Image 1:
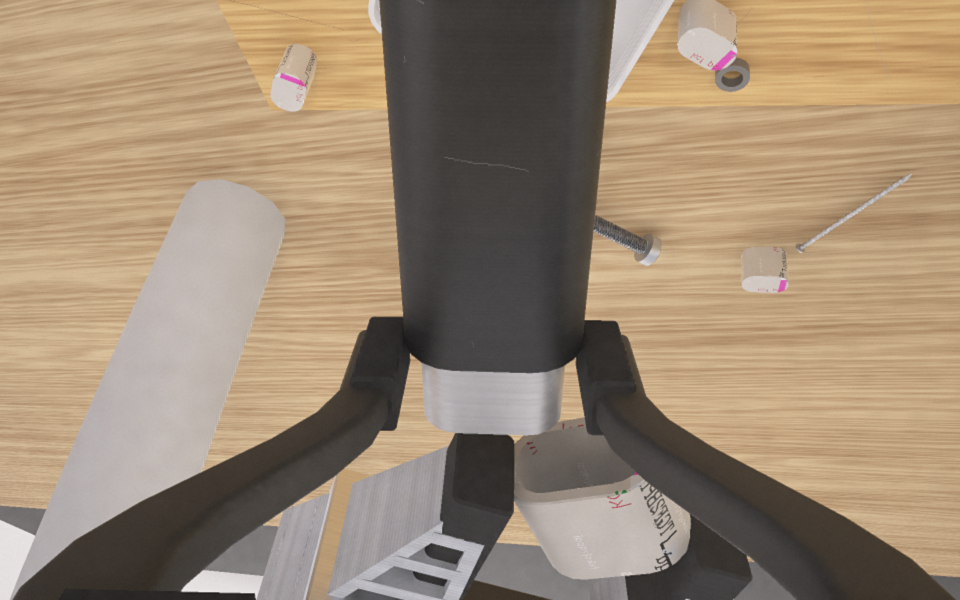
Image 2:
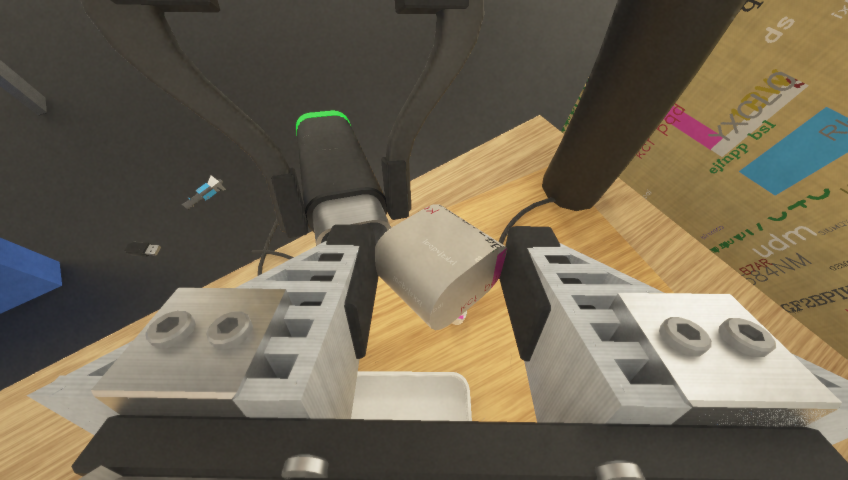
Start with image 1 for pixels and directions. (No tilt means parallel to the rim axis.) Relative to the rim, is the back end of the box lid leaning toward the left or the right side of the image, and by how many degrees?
Toward the right side, 22 degrees
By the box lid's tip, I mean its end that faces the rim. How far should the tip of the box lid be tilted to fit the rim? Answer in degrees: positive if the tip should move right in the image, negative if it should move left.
+22°
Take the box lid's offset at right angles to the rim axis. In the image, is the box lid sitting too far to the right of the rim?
Yes
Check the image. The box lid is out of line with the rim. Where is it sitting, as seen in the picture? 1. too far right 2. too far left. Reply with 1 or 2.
1
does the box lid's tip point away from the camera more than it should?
no
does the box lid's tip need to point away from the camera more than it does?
yes
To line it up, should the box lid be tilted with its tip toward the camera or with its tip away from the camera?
Tilt it 3° with its tip away from the camera.
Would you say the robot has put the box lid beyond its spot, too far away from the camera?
No
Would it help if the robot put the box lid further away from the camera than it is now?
Yes
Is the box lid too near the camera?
Yes
